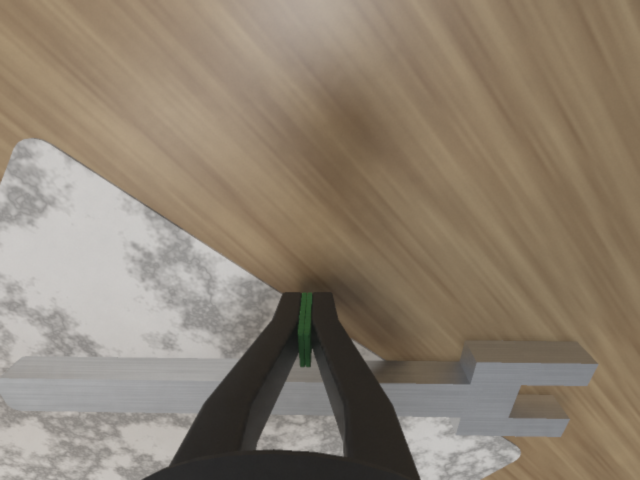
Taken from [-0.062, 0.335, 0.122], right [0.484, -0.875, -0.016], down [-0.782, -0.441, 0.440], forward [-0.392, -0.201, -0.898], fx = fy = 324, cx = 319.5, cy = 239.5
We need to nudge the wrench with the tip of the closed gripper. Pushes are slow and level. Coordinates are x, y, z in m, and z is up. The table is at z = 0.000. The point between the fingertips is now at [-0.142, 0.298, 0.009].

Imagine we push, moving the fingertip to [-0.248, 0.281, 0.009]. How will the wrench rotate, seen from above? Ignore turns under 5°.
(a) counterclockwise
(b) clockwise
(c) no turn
a

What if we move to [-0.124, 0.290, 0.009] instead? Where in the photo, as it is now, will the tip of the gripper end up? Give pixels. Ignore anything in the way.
[346, 284]
